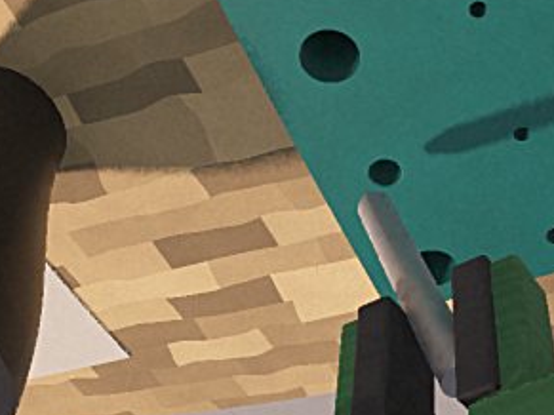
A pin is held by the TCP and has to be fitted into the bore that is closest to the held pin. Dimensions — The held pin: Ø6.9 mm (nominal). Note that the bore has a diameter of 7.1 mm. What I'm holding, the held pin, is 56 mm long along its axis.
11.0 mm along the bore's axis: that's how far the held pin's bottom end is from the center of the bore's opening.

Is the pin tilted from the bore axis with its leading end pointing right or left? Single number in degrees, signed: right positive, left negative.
-15.9
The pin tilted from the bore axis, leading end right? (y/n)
No
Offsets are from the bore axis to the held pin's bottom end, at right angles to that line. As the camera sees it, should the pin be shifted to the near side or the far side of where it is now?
the far side
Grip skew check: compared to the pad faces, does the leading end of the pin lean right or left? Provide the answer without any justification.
Left
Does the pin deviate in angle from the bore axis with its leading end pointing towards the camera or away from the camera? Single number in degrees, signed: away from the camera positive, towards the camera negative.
11.2
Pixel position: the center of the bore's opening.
(385, 173)
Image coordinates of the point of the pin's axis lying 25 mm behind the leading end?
(403, 264)
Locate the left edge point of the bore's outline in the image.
(368, 172)
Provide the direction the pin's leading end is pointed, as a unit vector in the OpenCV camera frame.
[-0.32, -0.40, 0.86]
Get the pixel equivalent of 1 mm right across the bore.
4.7
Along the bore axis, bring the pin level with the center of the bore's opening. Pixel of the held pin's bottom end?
(372, 164)
